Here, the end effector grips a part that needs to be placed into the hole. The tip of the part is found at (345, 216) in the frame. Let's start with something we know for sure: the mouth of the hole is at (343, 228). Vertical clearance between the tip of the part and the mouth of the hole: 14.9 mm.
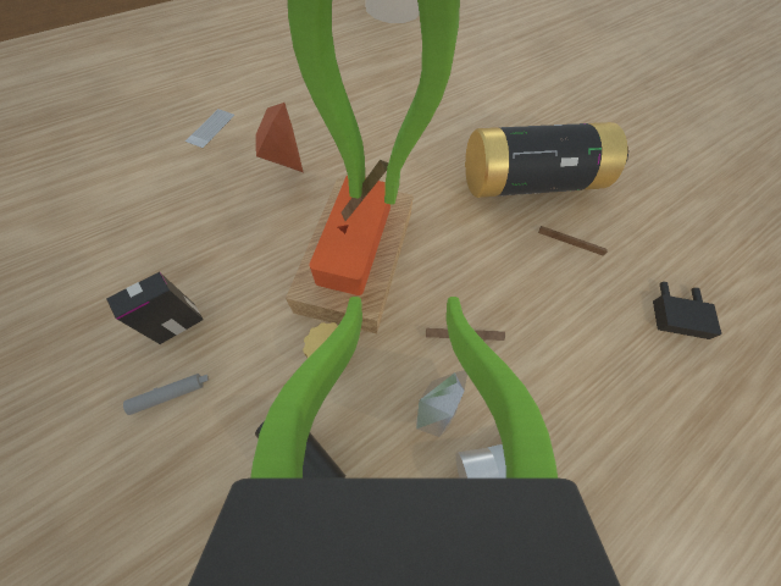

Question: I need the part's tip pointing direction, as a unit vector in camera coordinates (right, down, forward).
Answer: [-0.49, 0.30, 0.82]
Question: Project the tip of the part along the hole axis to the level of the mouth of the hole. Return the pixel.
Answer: (347, 229)
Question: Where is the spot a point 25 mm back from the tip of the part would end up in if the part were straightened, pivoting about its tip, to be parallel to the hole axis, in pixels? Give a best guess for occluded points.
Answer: (342, 191)
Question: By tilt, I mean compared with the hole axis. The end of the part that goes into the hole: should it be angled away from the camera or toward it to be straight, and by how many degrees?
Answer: Toward the camera, 11°
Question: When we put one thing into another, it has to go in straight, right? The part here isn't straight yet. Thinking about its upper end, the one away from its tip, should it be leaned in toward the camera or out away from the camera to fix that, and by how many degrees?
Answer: Out away from the camera, 11 degrees.
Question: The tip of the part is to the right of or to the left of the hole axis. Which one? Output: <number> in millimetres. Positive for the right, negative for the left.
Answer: 2.5
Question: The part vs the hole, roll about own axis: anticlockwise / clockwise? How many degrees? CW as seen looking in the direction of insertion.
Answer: Hard to tell from this view: somewhere between 41° clockwise and 6° clockwise. I'd look again from closer, or from another side.
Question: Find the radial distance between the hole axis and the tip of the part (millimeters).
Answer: 2.8
